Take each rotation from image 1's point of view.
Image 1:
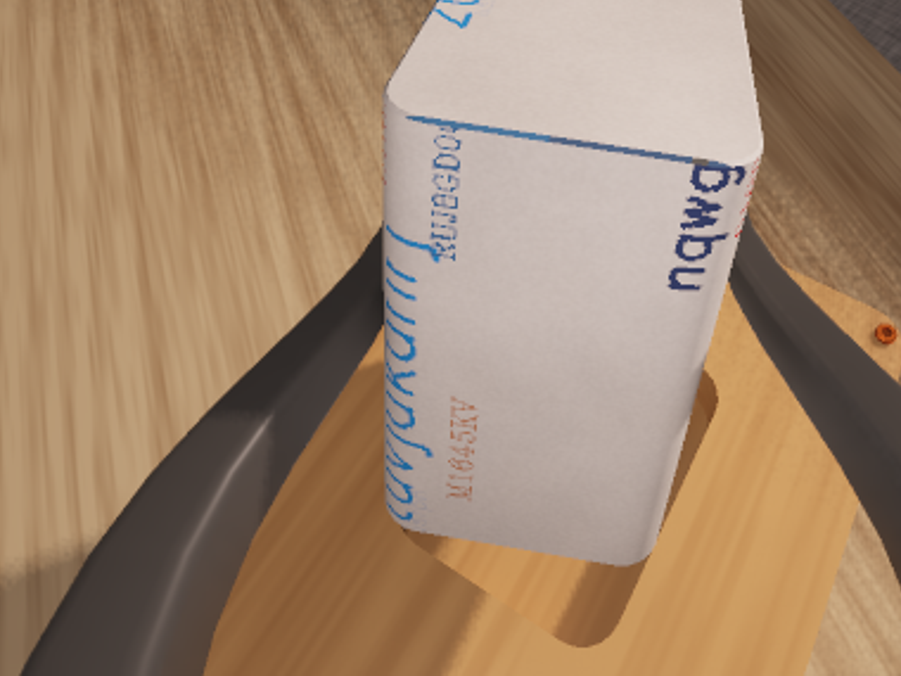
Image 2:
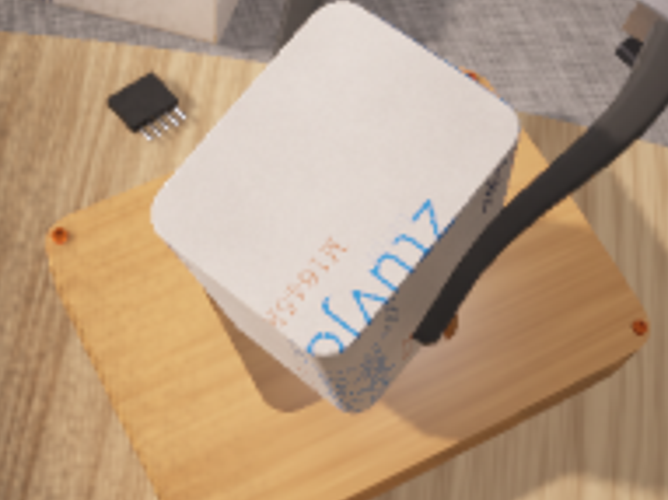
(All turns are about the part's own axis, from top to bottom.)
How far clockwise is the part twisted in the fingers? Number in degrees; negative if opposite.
6.4
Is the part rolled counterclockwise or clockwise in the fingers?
Clockwise
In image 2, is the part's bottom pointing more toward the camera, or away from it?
Away
